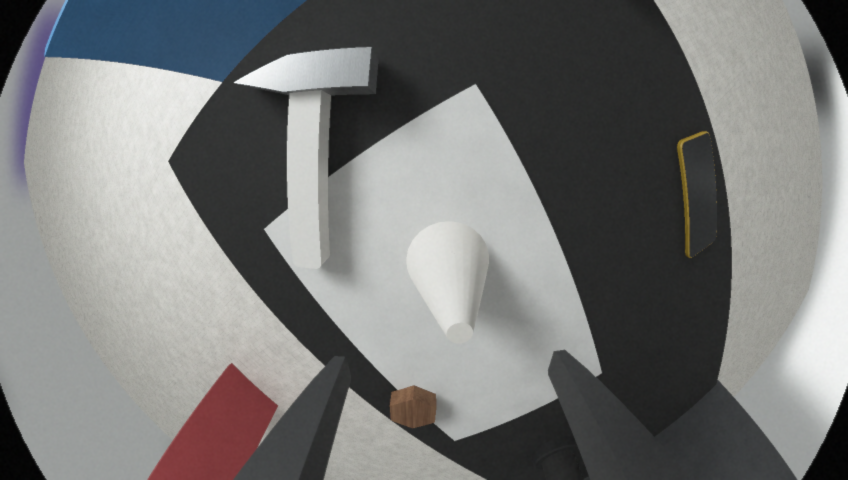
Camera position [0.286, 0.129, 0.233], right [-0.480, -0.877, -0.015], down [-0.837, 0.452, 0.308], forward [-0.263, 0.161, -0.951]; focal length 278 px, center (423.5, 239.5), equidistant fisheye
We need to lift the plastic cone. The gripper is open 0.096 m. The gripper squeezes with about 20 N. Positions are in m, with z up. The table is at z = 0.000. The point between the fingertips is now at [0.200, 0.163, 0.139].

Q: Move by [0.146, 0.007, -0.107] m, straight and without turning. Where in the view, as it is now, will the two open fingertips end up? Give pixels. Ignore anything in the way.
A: [282, 120] and [404, 106]

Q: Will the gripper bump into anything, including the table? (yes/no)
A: no
